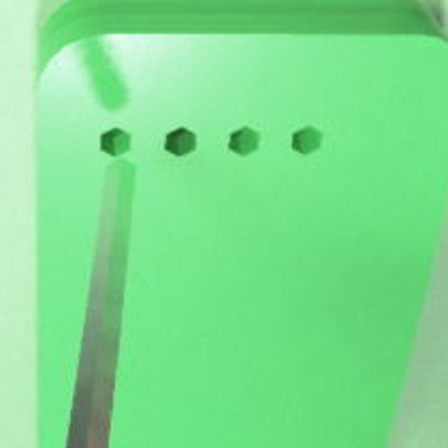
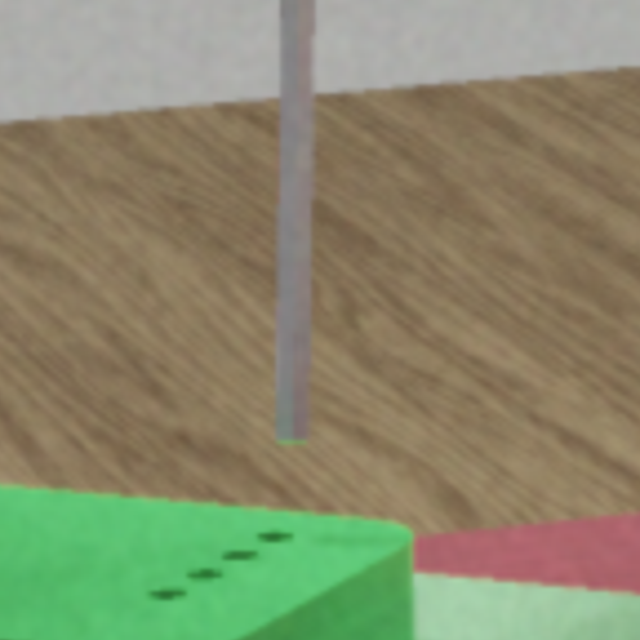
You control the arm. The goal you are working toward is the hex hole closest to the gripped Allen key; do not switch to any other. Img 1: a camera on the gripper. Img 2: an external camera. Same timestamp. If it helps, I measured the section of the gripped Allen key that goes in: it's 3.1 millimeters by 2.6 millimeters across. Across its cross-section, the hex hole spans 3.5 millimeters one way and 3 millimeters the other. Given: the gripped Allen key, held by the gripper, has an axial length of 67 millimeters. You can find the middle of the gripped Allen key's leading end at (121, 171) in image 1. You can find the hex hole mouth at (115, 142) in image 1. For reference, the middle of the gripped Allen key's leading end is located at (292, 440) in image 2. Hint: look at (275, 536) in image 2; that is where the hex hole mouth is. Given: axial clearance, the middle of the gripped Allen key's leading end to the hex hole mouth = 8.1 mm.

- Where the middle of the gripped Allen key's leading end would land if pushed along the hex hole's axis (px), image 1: (115, 124)
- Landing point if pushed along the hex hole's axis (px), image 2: (296, 538)
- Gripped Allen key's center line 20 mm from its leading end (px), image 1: (103, 318)
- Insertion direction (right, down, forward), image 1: [0.00, -0.44, 0.90]
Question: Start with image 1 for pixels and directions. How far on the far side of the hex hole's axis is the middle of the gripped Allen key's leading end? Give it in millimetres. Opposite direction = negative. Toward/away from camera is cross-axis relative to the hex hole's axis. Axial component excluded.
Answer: -2
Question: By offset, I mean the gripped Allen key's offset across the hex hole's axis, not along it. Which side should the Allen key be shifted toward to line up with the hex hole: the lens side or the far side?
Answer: the far side
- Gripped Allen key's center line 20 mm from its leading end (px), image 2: (295, 188)
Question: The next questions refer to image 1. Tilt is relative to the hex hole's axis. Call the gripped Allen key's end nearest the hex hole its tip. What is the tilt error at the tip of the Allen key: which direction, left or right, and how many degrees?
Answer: Right, 7°
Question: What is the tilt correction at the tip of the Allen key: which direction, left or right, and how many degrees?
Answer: Left, 7°
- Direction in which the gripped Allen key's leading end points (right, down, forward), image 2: [-0.02, 0.96, 0.28]
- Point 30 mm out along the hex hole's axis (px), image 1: (137, 356)
